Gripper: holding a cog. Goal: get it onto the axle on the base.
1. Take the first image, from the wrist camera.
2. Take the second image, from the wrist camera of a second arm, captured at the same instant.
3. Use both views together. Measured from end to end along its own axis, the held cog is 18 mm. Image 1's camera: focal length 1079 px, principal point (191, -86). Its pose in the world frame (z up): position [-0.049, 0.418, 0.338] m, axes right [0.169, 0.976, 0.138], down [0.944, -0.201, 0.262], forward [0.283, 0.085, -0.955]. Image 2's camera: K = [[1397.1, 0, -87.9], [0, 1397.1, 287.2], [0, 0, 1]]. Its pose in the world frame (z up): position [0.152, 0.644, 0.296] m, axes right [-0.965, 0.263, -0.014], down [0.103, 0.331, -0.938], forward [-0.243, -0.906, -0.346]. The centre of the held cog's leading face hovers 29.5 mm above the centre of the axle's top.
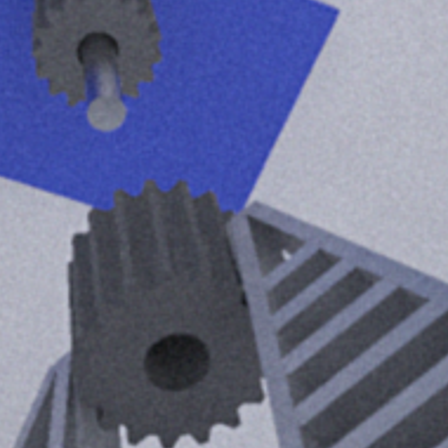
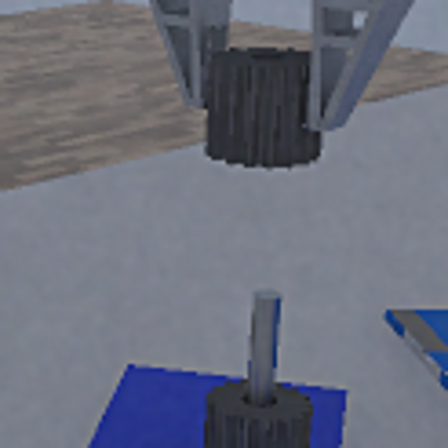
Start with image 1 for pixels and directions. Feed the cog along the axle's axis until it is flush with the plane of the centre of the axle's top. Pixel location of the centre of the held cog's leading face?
(135, 142)
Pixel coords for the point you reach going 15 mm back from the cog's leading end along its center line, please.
(173, 342)
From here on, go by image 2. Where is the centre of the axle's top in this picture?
(267, 294)
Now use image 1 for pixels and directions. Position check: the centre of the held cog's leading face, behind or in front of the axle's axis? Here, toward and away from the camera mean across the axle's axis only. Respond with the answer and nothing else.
Behind
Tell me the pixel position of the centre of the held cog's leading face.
(158, 259)
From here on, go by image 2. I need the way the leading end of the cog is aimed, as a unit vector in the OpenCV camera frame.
[0.01, 0.94, 0.35]
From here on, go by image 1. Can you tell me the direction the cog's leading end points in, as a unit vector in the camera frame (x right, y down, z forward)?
[-0.14, -0.26, 0.96]
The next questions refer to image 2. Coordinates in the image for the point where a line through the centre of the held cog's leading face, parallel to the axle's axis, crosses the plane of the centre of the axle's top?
(250, 302)
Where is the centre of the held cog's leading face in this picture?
(261, 154)
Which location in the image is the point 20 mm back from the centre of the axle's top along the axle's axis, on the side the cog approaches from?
(275, 196)
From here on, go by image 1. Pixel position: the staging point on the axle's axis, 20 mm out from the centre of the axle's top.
(116, 184)
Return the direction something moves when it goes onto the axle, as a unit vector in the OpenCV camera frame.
[-0.14, -0.26, 0.96]
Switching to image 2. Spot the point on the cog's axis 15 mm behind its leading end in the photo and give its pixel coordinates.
(267, 74)
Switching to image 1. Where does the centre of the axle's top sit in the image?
(106, 113)
